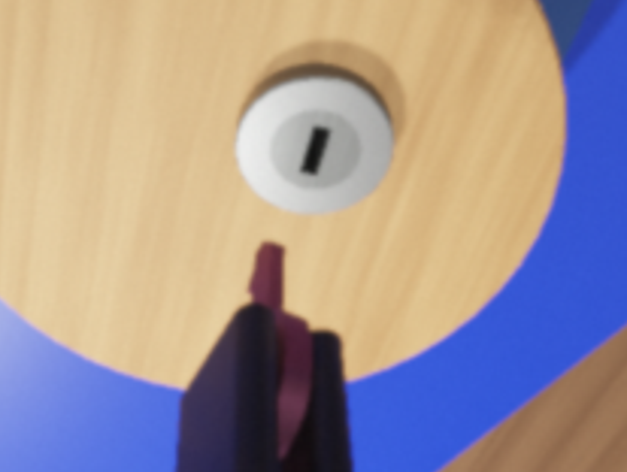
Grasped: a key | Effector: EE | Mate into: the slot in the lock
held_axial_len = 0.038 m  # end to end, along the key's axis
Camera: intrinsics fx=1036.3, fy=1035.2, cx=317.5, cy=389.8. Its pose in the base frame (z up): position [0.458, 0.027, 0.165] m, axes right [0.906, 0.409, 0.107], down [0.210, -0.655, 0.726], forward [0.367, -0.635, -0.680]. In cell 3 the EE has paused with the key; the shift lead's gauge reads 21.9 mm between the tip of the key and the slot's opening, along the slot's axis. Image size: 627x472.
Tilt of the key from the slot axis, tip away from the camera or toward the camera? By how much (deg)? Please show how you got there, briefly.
If it were straight, the key would be seen about 38° from end-on
It's seen about 38° from end-on
Its rear end leans 38 - 38 = 0°
=> 0°
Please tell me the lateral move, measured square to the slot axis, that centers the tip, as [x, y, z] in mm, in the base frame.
[6.1, 3.9, 0.5]
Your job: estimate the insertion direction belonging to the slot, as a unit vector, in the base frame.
[0.08, 0.01, -1.00]
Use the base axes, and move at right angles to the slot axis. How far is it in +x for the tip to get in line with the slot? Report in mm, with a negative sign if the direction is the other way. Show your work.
Move right ≈ 7.2 mm, along [0.91, 0.41, 0.08]
Move away from the camera ≈ -1.0 mm, along [0.41, -0.91, 0.02]
x: 7.2 × 0.91 + -1.0 × 0.41 = 6.1 mm
=> 6.1
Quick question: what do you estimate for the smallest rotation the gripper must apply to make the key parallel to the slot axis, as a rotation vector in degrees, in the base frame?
[-1, 1, 0]
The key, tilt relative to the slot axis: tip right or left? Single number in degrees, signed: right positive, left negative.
2
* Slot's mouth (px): (315, 150)
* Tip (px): (266, 249)
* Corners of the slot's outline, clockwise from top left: (313, 124), (332, 128), (316, 176), (298, 172)
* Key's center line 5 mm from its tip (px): (264, 273)
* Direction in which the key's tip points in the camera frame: [0.00, -0.72, 0.70]
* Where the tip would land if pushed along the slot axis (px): (266, 157)
